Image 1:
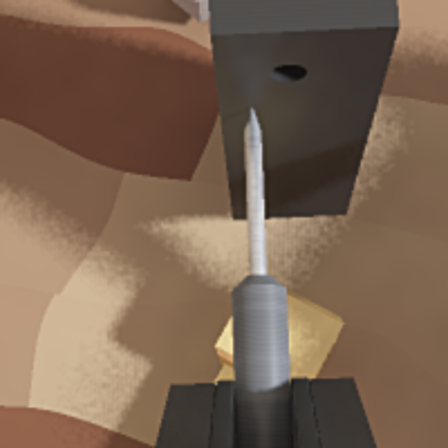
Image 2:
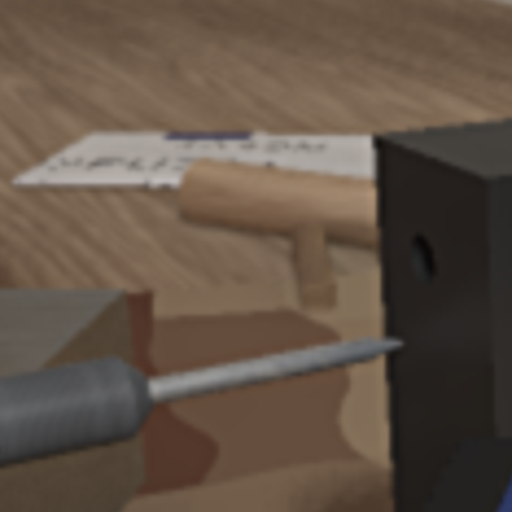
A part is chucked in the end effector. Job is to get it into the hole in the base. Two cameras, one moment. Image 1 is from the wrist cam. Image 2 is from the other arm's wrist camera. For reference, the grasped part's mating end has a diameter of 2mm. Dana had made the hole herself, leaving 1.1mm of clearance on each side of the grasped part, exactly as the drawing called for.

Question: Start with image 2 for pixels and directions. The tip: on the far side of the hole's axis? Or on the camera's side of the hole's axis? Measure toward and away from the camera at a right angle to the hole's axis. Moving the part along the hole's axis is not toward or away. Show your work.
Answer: Image 2: tip at (402, 342), hole at (422, 259)
Image 1: tip at (251, 108), hole at (288, 73)
Let g be the gap along the axis, d the offset away from image 2's camera, and s the offset downward in image 2
s ≈ 6.4 mm
In image 2 it looks 2.9 mm out along the axis: 0.91 g + 0.42 d - 0.01 s = 2.9
In image 1 it looks -4.6 mm across the axis (right is positive): -0.96 d + 0.27 s = -4.6
Solving: g = 0.2 mm, d = 6.6 mm
=> Far side
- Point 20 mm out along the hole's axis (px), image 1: (299, 248)
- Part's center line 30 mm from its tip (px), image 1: (261, 356)
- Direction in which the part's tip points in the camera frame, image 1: [-0.04, -0.99, 0.15]
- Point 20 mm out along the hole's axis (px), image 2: (168, 302)
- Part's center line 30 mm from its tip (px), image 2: (11, 420)
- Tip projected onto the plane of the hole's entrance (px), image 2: (404, 342)
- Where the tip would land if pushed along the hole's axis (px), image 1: (251, 107)
